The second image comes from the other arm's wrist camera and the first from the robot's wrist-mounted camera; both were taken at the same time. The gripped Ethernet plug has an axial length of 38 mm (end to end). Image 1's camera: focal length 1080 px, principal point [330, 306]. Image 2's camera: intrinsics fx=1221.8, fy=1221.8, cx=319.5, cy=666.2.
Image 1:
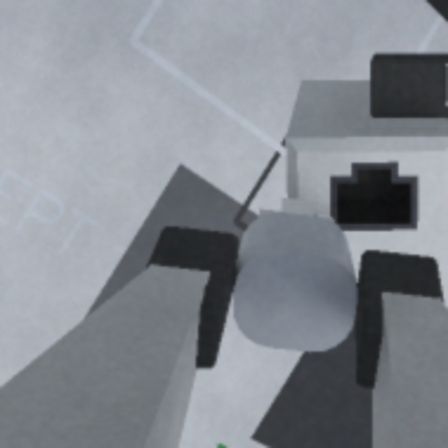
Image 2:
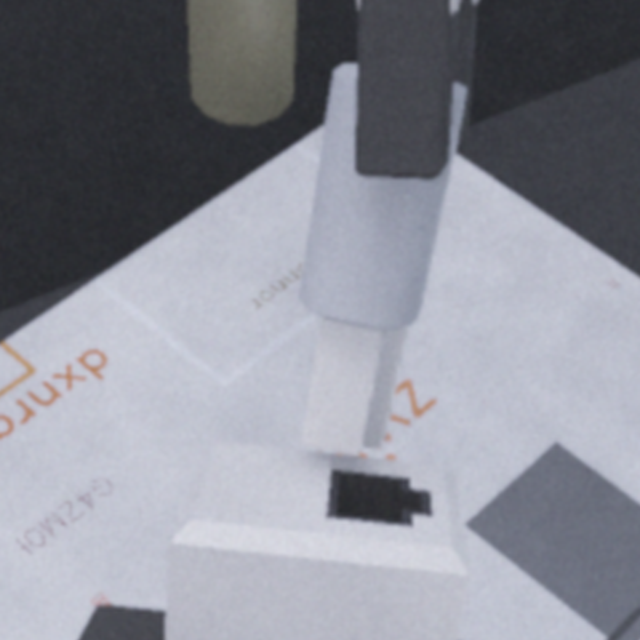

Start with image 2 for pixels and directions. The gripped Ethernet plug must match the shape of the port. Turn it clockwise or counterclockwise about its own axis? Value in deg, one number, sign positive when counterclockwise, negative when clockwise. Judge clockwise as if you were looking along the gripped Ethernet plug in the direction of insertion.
7
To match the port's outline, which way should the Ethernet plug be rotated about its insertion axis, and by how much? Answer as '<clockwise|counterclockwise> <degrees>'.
counterclockwise 7
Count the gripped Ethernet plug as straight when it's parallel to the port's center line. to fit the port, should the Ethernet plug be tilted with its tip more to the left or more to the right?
right
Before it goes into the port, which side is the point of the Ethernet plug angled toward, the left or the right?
It's angled toward the left.
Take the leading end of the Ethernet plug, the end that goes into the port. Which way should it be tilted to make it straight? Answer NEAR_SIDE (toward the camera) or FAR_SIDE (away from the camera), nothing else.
NEAR_SIDE
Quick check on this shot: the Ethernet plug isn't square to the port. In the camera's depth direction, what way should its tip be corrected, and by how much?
Toward the camera, 3°
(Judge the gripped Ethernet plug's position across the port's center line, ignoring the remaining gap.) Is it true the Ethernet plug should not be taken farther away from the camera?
Yes
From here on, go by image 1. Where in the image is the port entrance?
[374, 203]
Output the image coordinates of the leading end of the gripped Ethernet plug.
[294, 232]
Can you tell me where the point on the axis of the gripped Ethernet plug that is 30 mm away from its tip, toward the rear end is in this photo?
[295, 285]
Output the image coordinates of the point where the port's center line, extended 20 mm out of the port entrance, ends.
[376, 241]
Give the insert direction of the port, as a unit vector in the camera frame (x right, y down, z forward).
[0.02, -0.36, 0.93]
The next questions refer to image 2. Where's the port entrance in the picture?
[369, 497]
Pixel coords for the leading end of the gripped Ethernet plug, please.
[337, 433]
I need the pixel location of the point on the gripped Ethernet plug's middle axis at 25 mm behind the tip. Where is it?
[377, 212]
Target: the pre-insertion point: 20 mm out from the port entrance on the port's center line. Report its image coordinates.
[393, 310]
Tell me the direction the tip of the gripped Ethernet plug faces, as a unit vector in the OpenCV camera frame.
[-0.16, 0.82, 0.55]
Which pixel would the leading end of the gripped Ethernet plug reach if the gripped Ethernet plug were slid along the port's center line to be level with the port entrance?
[335, 451]
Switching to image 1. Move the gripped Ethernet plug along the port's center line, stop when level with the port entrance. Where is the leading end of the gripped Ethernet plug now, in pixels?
[294, 228]
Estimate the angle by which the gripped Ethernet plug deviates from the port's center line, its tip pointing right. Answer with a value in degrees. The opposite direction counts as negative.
-3
